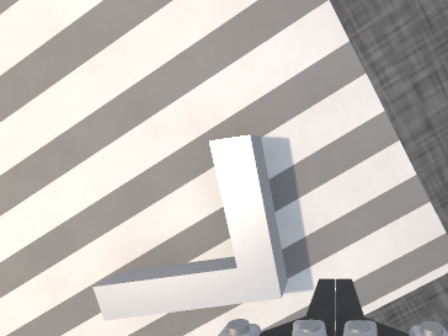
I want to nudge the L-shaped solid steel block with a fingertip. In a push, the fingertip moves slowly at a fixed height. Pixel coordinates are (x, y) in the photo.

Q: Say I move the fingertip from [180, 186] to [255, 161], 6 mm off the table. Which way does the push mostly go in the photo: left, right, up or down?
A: right

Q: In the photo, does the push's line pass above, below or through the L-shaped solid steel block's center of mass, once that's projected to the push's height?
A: Above it

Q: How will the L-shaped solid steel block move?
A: It slides, and turns clockwise by about 20° (seen from above).
